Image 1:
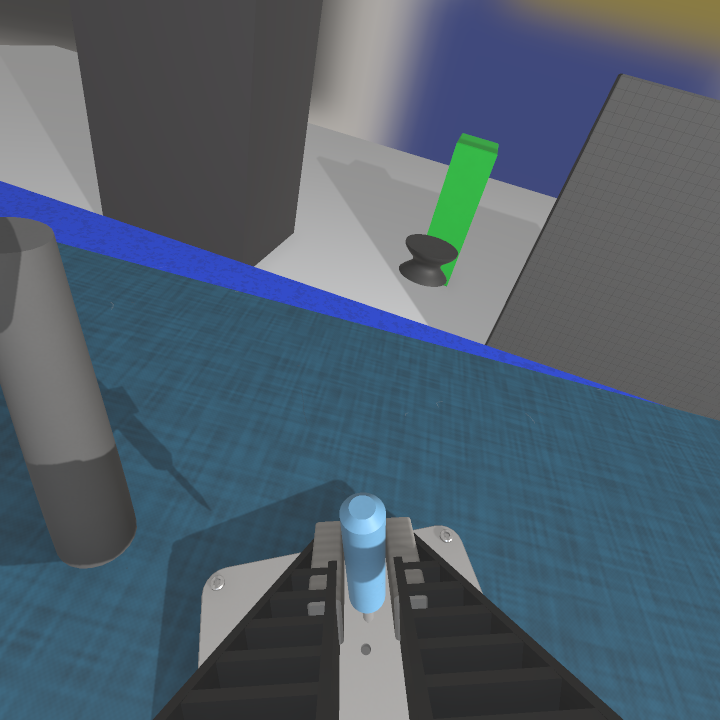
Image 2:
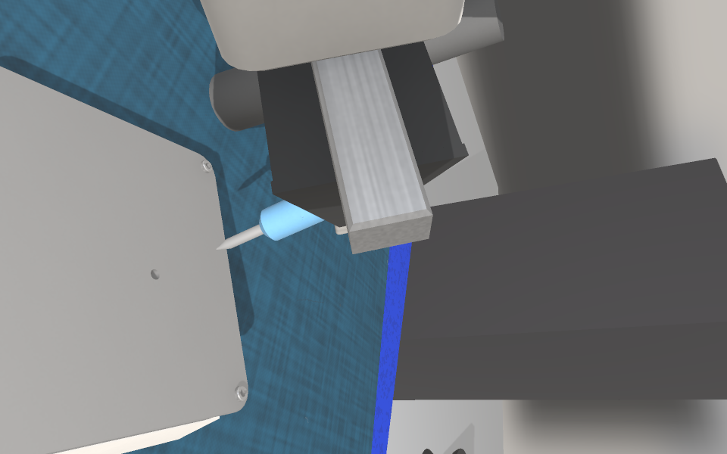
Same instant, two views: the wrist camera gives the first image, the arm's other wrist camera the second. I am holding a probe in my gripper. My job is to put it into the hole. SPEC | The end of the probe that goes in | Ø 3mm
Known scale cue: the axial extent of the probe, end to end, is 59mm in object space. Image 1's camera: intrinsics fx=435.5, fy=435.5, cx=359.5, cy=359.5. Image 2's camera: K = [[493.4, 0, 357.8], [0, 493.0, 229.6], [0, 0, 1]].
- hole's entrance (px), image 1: (365, 649)
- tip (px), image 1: (368, 622)
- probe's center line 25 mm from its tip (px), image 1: (366, 583)
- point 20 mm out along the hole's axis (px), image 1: (367, 628)
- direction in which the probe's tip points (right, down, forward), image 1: [0.03, 0.77, 0.63]
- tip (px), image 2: (216, 249)
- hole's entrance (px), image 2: (155, 274)
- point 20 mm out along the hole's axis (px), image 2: (204, 253)
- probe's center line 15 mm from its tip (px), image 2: (258, 230)
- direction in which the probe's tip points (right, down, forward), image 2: [-0.88, 0.37, 0.31]
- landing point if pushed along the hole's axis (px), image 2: (155, 274)
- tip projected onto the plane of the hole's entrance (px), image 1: (366, 649)
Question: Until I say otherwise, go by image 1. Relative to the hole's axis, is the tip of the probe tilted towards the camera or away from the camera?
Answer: towards
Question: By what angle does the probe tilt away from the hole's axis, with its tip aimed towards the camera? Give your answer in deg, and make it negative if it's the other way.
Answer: +2
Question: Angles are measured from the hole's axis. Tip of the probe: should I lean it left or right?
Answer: Left.
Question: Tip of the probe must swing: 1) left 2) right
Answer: 1
